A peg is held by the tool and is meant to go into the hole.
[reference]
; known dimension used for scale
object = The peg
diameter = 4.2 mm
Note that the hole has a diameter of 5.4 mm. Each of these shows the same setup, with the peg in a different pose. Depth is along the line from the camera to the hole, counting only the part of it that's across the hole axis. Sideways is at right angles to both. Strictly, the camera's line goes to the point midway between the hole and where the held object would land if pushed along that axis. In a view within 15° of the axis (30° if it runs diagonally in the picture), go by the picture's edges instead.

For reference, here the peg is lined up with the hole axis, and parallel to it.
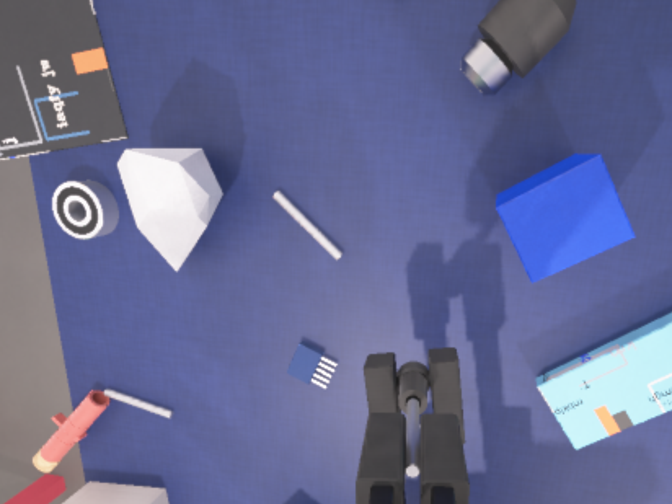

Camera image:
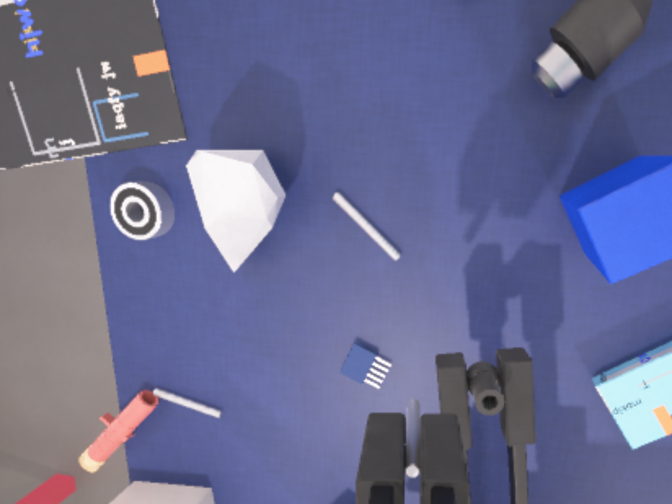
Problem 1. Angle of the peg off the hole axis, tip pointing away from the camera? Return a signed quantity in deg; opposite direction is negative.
0

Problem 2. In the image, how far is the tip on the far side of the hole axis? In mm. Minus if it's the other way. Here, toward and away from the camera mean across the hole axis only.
-5.2
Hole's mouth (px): (489, 402)

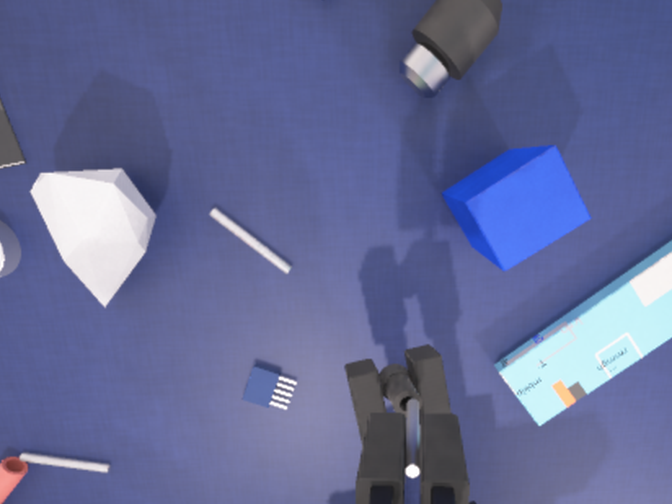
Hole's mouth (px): (407, 403)
